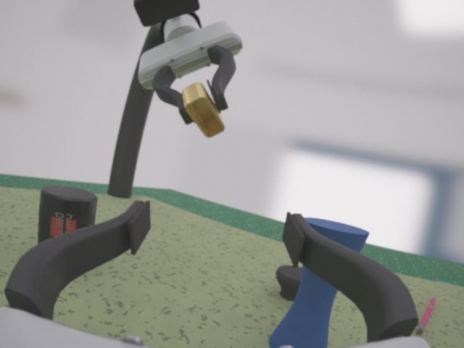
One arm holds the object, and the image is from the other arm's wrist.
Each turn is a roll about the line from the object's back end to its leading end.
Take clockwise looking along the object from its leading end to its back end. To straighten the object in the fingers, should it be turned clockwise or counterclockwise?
Clockwise

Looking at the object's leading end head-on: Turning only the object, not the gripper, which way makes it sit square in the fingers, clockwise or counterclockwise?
Clockwise
